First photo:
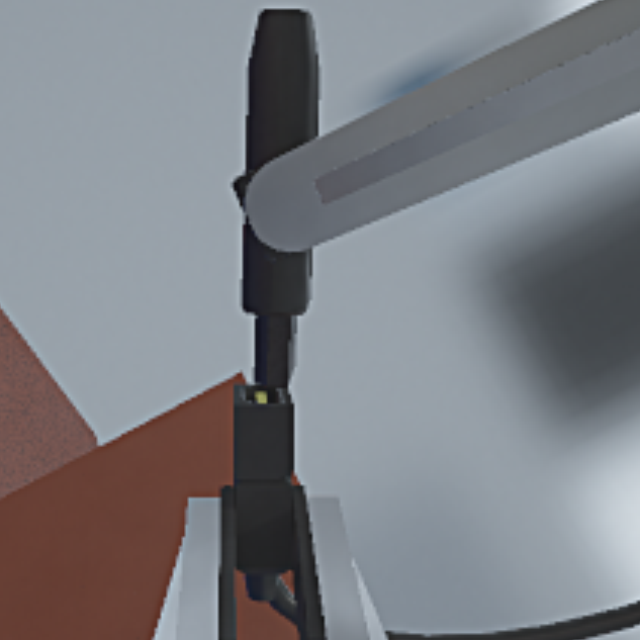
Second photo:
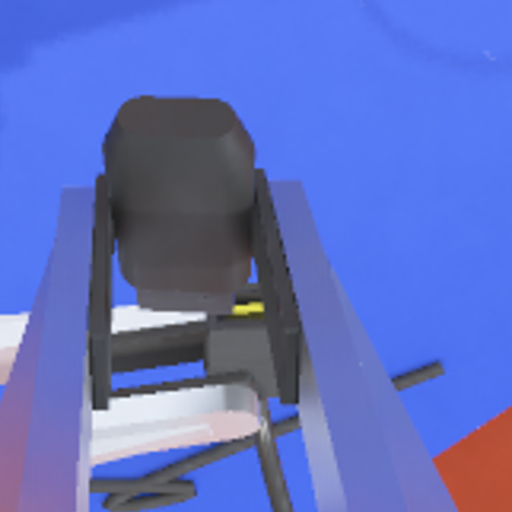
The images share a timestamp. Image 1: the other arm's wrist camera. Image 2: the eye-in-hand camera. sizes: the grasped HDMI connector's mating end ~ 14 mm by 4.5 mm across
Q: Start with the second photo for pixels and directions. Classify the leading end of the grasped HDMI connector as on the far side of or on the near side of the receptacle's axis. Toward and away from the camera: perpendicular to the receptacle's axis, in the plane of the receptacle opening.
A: Near side
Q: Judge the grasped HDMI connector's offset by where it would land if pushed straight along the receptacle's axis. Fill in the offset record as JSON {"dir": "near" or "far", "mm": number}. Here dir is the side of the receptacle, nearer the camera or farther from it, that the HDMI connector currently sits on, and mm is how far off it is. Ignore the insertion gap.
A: {"dir": "near", "mm": 2.8}
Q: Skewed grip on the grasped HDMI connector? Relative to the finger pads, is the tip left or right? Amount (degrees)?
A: Right, 2 deg
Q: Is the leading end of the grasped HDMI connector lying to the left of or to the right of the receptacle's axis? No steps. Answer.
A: Left
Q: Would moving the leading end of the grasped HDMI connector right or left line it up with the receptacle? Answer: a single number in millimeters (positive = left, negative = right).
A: -11.6
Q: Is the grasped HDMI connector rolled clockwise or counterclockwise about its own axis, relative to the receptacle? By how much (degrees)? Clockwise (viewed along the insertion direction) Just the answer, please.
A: Clockwise, 7 deg
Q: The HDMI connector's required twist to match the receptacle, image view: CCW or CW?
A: CCW
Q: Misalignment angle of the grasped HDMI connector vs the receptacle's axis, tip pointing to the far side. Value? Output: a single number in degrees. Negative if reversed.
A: 2
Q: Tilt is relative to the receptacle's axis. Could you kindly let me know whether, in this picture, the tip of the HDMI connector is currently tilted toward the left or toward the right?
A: The tip is tilted toward the right.
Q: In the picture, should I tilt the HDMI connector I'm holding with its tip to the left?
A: Yes
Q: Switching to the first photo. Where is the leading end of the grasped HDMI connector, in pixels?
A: (274, 376)
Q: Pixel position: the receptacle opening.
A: (261, 393)
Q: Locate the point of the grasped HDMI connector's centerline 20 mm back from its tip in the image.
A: (280, 218)
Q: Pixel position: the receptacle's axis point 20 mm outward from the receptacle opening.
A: (261, 249)
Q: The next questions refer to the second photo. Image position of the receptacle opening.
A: (265, 305)
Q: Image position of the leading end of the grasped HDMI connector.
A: (187, 299)
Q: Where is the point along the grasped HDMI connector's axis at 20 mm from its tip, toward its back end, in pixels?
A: (182, 226)
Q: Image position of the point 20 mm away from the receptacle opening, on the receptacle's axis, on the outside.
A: (274, 230)
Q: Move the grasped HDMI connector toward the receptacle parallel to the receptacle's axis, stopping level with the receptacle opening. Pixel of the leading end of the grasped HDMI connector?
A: (186, 315)
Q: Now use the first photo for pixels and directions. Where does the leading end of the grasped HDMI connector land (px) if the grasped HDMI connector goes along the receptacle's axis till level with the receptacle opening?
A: (274, 409)
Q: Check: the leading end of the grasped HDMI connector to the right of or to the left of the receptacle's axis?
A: Right
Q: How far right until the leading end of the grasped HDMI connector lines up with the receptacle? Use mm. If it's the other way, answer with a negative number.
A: -1.7
